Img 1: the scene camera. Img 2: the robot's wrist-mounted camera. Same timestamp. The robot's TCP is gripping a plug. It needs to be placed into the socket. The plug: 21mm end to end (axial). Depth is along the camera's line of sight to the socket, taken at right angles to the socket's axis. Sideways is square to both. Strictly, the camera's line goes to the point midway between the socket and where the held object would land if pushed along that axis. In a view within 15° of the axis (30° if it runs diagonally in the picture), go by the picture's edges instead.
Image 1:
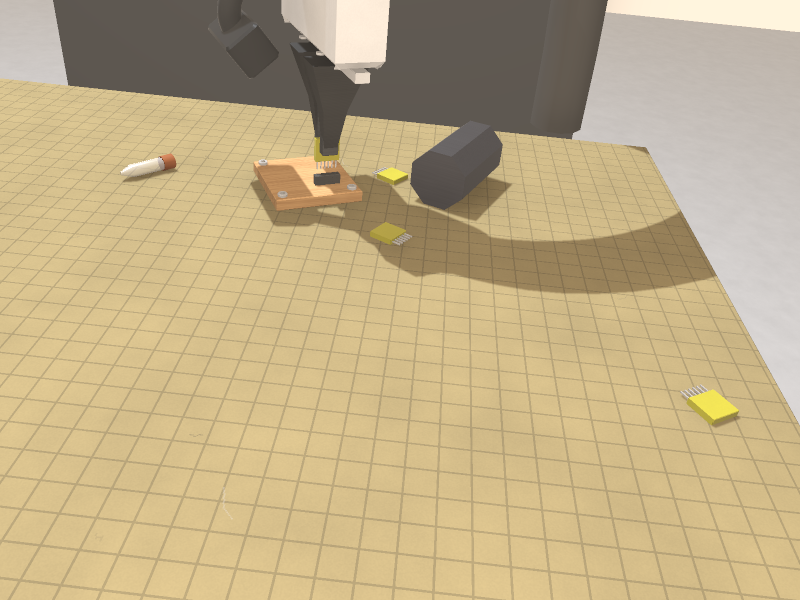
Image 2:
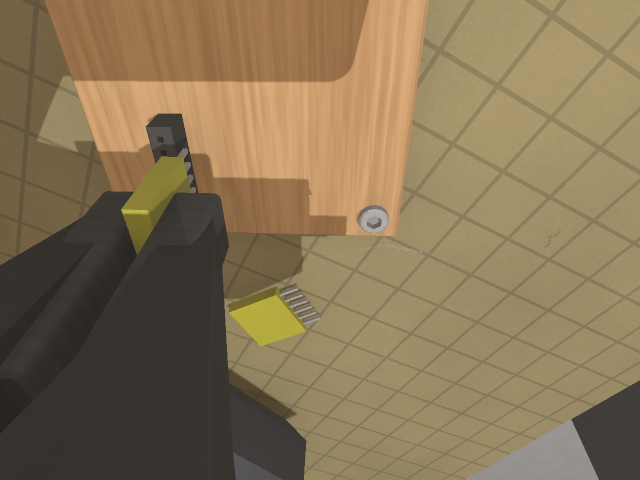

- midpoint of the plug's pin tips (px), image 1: (326, 168)
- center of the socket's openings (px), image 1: (327, 173)
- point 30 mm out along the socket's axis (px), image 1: (328, 130)
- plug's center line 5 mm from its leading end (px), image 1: (326, 161)
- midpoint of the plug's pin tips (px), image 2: (192, 182)
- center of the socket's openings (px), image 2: (168, 172)
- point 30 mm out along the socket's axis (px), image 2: (90, 286)
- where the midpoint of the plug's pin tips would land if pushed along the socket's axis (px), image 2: (195, 177)
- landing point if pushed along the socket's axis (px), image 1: (326, 170)
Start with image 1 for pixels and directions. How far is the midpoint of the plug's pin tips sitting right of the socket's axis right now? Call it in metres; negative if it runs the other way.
-0.0006
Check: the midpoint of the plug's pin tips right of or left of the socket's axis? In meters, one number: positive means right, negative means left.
-0.0006
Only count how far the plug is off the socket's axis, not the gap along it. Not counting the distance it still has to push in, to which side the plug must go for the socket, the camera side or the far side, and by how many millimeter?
To the camera side, 4.9 mm.
